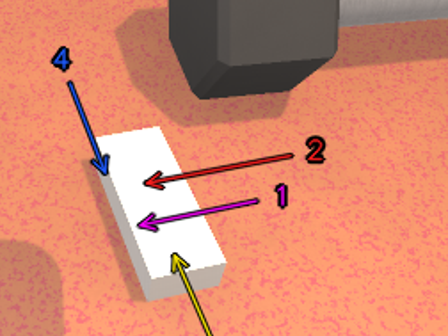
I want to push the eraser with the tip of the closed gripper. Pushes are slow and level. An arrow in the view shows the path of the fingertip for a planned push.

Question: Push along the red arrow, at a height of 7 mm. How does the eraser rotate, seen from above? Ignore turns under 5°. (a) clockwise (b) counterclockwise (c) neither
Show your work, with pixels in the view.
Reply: The push goes from (291, 155) to (146, 183).
In the view, it goes mostly left.
The center of mass is at (153, 207).
The push's line passes above the center of mass.
Pushing left, above the center of mass, turns it counterclockwise.
Answer: b
